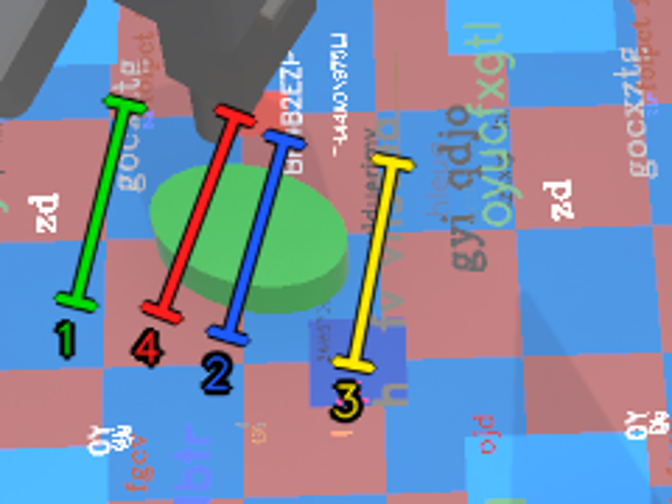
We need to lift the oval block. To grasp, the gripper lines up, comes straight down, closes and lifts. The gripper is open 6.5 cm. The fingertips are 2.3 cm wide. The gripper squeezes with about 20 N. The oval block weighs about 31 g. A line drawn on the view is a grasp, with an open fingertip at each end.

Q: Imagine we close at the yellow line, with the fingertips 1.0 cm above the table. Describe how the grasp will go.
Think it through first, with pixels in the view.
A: Open fingertips: (353, 364) and (392, 162)
Way in: clear.
The fingers overlap it by 1.0 cm from their tips.
They only catch its edge, so the first finger pushes it aside.
Answer: A finger catches its edge, and pushes it aside.
